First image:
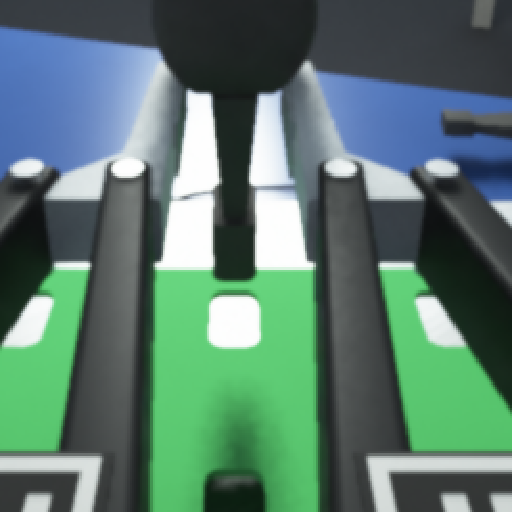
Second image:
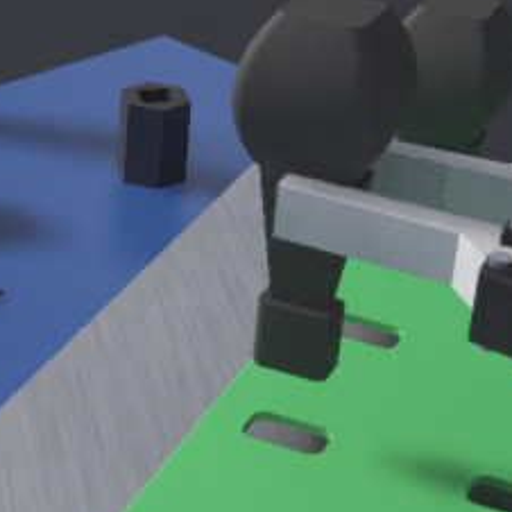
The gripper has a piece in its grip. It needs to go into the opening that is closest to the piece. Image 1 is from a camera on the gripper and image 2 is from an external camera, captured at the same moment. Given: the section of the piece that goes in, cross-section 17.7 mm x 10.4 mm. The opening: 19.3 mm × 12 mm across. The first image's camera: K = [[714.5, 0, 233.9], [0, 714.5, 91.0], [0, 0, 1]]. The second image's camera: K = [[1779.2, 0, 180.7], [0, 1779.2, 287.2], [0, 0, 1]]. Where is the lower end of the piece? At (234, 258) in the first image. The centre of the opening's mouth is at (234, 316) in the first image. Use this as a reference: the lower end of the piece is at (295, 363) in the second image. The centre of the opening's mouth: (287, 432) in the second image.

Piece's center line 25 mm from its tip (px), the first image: (234, 168)
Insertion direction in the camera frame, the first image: [0.00, 0.91, 0.42]
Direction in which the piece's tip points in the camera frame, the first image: [0.00, 0.91, 0.42]
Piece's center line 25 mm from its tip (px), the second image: (306, 263)
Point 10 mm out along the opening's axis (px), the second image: (291, 394)
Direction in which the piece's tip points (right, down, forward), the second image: [-0.06, 0.88, 0.48]
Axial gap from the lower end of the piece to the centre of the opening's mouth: 18 mm
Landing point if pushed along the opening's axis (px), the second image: (287, 432)
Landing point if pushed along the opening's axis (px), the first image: (234, 316)
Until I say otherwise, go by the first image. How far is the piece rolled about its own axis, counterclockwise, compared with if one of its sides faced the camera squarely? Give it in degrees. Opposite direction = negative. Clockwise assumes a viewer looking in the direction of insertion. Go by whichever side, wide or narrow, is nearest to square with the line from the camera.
0
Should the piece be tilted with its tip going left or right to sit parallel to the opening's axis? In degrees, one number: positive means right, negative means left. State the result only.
0
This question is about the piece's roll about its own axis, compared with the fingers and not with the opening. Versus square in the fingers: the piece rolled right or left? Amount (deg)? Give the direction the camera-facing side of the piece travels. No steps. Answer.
0°
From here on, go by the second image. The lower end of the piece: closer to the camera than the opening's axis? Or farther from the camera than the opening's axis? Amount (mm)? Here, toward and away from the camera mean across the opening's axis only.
0 mm
